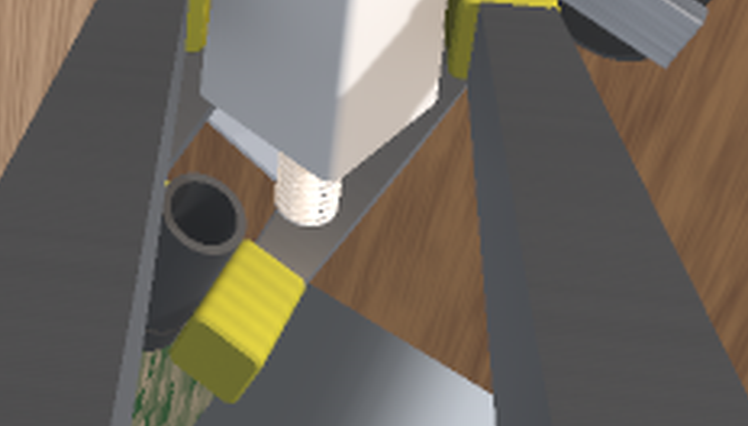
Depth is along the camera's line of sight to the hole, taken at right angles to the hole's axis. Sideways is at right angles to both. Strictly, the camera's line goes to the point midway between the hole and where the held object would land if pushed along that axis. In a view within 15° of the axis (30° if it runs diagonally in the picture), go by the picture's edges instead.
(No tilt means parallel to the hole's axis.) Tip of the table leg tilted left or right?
Right
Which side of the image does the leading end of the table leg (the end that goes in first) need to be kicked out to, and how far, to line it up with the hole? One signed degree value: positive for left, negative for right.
20°
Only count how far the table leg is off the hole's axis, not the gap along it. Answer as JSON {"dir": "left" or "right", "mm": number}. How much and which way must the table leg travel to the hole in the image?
{"dir": "left", "mm": 10}
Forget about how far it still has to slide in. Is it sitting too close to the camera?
Yes
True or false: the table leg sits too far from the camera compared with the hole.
False
